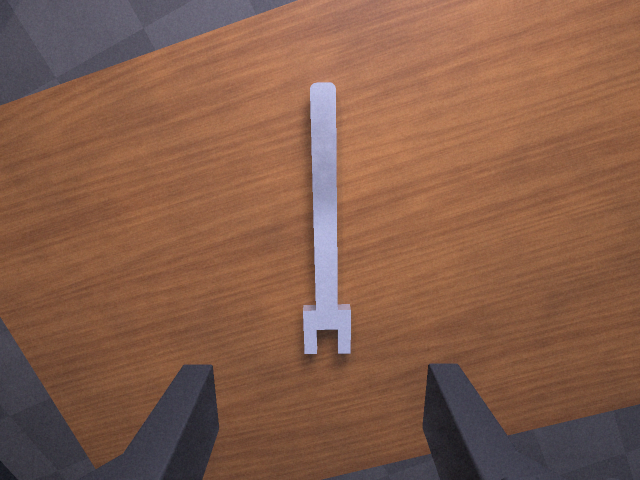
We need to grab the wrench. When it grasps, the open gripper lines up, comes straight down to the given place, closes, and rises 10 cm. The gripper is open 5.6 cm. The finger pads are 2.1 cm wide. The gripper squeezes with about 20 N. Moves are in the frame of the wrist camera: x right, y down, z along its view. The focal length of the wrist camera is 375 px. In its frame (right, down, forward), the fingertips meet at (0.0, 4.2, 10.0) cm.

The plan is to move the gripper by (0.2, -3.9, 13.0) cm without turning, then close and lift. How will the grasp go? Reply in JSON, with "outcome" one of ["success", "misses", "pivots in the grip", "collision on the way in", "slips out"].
{"outcome": "success"}
